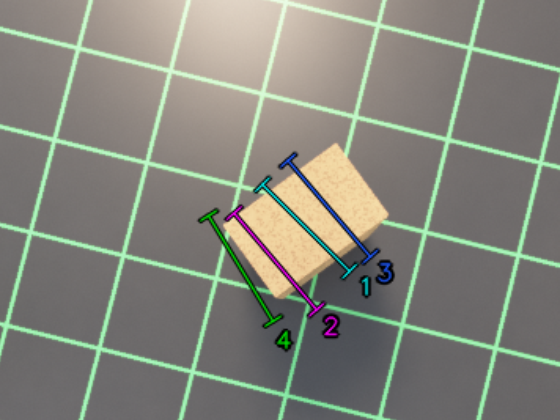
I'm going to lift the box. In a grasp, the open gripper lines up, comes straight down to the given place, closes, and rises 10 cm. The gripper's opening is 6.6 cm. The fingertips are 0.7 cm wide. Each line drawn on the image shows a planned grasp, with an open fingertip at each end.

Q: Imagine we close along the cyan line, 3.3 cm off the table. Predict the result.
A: It's held firmly, and lifts cleanly.
